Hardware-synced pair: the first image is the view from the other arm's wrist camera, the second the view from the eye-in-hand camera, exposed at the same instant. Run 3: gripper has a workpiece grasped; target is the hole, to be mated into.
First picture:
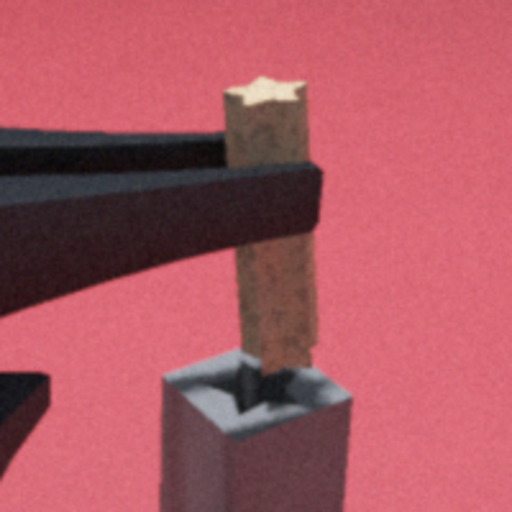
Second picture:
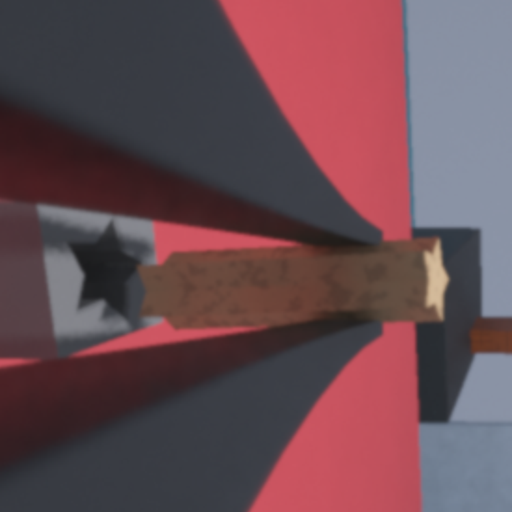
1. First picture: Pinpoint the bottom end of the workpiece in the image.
(282, 354)

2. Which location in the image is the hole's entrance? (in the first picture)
(256, 385)

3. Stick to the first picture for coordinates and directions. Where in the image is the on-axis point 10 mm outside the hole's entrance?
(258, 349)

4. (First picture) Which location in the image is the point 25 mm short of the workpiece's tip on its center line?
(276, 260)

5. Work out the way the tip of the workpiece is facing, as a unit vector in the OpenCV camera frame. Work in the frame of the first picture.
[0.04, 0.94, 0.35]

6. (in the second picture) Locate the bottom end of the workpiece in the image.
(164, 291)

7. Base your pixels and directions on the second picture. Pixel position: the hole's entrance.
(109, 270)

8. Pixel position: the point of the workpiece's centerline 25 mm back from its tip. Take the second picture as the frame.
(262, 286)

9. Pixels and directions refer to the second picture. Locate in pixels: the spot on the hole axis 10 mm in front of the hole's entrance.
(151, 270)

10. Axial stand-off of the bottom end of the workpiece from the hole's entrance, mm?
10.4 mm

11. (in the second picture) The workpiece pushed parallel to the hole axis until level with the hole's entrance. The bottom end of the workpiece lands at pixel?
(121, 290)

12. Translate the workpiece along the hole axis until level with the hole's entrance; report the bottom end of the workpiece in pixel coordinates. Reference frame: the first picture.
(280, 391)

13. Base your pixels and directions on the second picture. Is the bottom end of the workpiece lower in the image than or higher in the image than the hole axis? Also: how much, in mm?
4.7 mm lower

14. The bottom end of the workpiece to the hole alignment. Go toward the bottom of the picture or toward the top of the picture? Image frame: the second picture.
Up

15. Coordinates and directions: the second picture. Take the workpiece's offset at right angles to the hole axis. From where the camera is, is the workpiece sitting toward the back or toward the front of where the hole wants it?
back

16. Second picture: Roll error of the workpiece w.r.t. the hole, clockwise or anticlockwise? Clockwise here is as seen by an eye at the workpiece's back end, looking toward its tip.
Clockwise

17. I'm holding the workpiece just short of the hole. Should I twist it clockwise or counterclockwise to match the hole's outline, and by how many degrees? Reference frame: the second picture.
Counterclockwise, 9.8 degrees.

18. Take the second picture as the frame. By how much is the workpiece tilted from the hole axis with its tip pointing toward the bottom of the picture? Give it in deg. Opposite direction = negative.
2.8

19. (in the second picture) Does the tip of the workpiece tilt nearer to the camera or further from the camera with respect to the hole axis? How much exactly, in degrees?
5.1 degrees further

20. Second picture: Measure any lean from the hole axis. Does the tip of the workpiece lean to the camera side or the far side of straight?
It leans to the far side, by 5.1°.

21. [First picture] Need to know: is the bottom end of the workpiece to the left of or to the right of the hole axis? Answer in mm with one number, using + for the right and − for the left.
5.7
